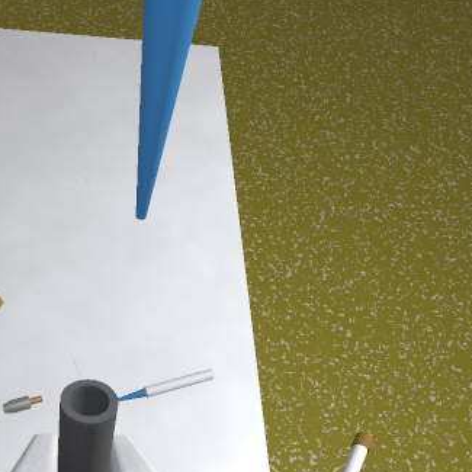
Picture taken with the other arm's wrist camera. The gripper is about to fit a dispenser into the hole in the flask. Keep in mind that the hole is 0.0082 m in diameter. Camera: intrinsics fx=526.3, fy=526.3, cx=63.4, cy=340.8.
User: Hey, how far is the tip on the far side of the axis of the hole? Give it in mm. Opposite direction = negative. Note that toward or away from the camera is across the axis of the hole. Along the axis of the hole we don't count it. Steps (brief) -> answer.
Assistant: Tip at [140, 217], hole at [89, 400]
Gap along the axis ≈ 42.9 mm
Pushed straight in, it lands at [112, 416]
Its miss has a component of 13.0 px nearer to the camera
Scale that way ≈ 3.87 px/mm
Offset = 13.0 / 3.87 = 3.4 mm
=> -3.4
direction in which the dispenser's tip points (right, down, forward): [-0.03, 0.74, 0.67]
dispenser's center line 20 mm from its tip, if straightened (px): [163, 58]
